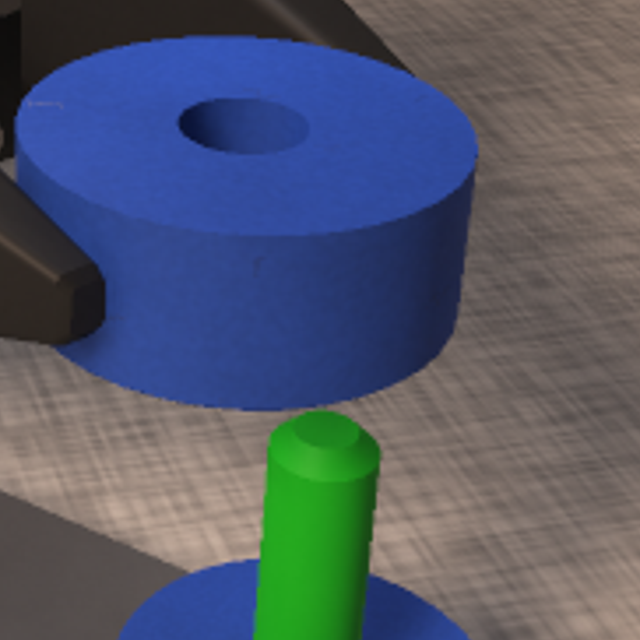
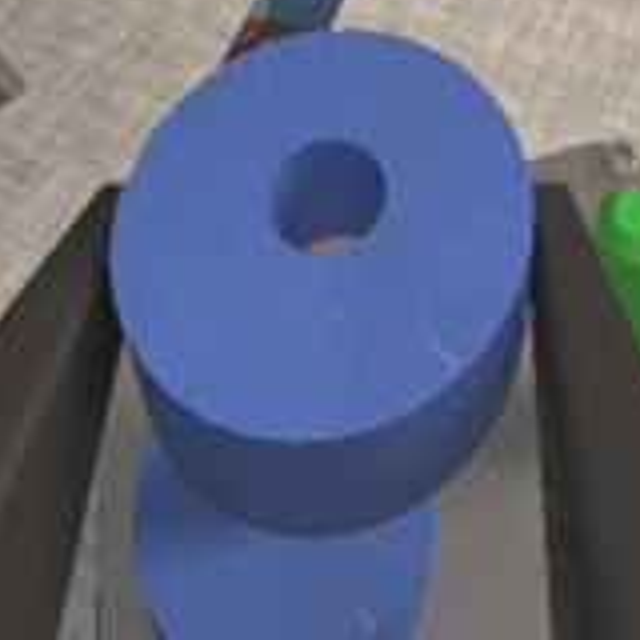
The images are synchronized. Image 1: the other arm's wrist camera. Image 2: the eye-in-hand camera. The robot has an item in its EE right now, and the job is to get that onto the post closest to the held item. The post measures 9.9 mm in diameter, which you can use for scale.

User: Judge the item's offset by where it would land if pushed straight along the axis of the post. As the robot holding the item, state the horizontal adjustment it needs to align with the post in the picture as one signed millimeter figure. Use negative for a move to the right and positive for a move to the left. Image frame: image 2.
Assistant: +7.1 mm
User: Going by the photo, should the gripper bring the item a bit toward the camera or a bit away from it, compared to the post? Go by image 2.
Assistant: A bit away from the camera, 6.1 mm.
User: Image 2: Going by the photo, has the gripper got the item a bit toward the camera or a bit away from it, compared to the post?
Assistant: A bit toward the camera, 6.1 mm.
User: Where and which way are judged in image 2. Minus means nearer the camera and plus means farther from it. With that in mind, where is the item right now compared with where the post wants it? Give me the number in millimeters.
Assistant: -6.1 mm
